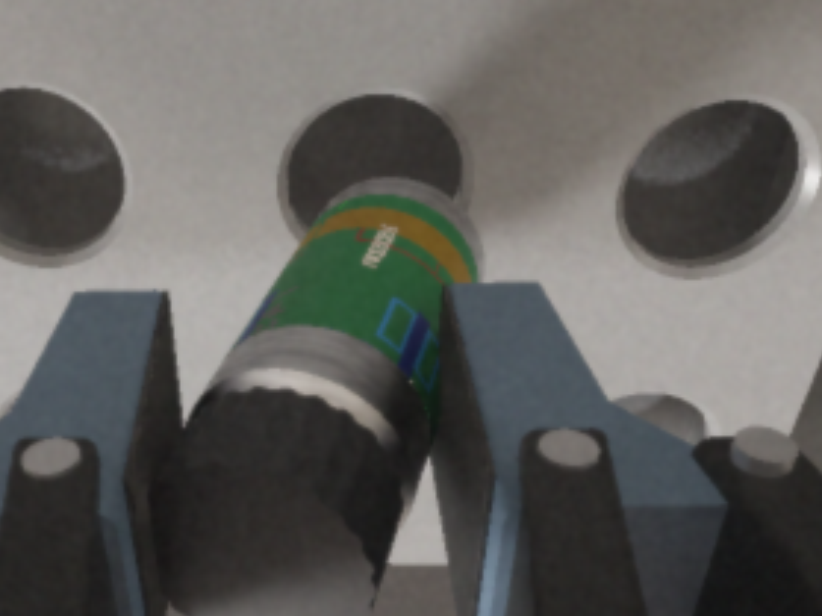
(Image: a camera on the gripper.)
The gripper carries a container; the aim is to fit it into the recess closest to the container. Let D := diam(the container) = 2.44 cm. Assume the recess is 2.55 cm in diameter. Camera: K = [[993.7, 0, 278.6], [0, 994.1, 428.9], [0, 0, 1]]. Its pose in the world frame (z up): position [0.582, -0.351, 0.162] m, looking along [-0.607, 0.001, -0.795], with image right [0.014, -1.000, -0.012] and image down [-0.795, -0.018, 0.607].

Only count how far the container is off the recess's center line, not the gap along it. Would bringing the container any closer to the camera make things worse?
No
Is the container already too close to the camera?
No
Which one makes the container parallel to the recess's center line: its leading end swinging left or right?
Left
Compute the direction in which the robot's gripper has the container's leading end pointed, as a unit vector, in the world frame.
[0.00, -0.29, -0.96]
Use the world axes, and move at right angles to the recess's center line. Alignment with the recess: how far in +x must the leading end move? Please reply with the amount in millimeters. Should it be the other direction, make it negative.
6.1
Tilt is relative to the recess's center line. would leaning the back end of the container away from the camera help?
yes
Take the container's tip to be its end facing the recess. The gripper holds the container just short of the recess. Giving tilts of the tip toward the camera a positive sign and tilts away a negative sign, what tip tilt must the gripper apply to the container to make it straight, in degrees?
+4°
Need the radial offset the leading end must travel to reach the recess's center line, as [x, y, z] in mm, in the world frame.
[6.1, 3.1, 0.0]
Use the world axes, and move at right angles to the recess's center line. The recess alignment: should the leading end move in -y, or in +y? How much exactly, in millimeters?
+y, 3.1 mm
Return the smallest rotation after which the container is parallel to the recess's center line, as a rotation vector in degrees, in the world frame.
[17, 0, 0]
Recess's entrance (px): [375, 186]
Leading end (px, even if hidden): [398, 255]
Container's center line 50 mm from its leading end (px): [293, 475]
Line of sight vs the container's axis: 29°
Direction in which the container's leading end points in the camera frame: [0.30, -0.58, 0.76]
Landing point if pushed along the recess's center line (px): [393, 225]
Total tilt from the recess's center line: 17°
